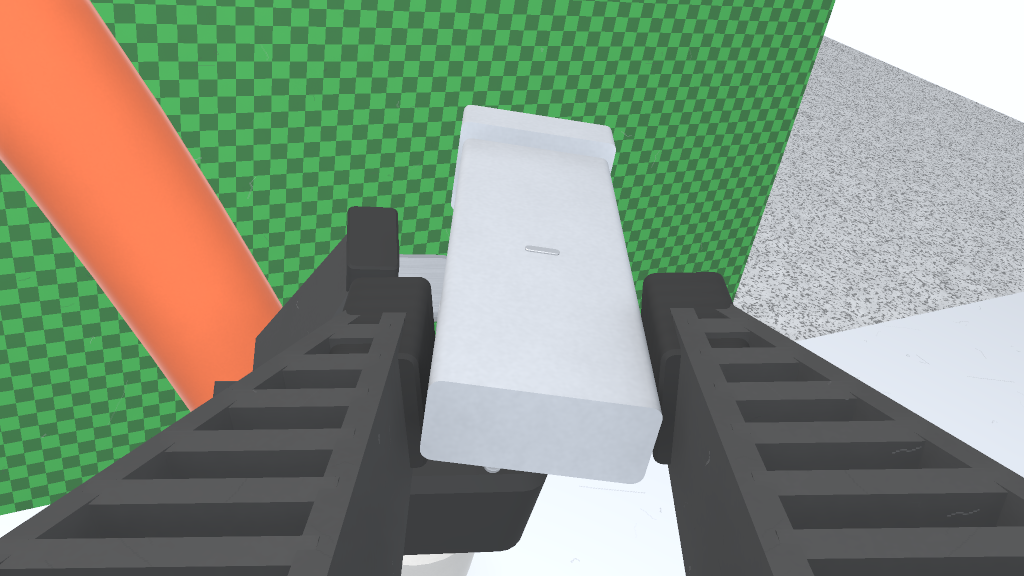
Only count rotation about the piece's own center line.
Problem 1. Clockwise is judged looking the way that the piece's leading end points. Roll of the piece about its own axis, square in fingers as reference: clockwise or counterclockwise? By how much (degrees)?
10.3° clockwise
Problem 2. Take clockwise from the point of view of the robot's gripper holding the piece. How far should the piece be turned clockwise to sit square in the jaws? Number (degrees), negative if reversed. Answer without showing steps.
-10.3
